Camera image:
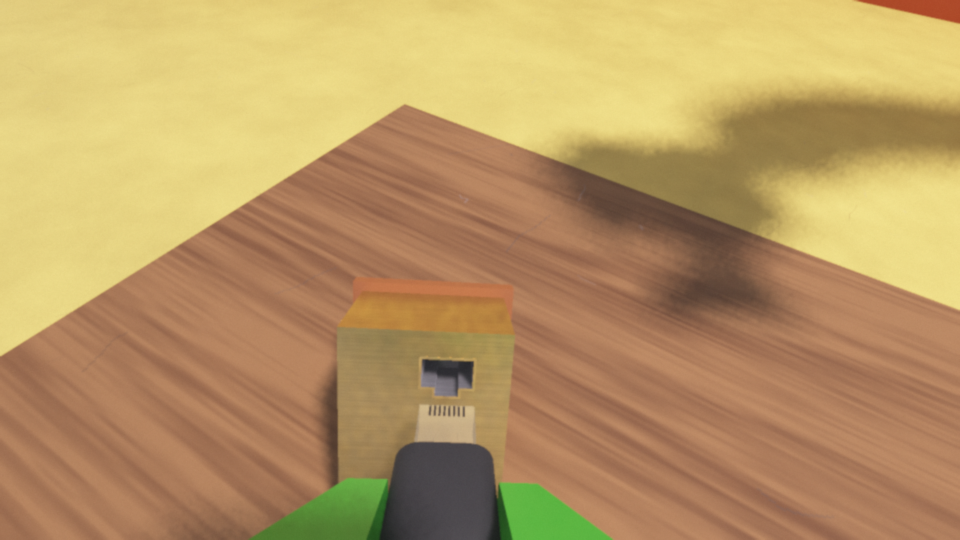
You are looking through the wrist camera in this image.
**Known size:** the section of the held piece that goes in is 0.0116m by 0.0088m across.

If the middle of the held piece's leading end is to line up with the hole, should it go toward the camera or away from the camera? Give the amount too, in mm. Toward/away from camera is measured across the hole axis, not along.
Toward, 5.0 mm

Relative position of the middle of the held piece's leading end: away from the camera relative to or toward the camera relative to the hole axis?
Away

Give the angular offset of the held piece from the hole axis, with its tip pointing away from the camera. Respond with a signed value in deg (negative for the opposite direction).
-4

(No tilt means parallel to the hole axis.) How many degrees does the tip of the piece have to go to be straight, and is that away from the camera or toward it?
4°, away from the camera

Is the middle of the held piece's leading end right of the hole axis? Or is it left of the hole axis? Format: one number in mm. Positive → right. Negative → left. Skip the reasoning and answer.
0.4

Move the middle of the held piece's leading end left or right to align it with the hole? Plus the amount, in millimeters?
Left, 0.4 mm

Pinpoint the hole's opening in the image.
[447, 374]

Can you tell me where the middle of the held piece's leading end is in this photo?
[446, 417]

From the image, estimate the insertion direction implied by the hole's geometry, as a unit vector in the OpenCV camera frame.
[-0.04, -0.24, 0.97]

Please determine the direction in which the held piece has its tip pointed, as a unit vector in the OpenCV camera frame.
[-0.04, -0.31, 0.95]

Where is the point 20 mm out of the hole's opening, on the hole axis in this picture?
[444, 422]

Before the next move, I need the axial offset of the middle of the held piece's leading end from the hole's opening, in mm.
10.5 mm

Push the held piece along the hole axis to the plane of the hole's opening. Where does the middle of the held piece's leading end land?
[447, 393]
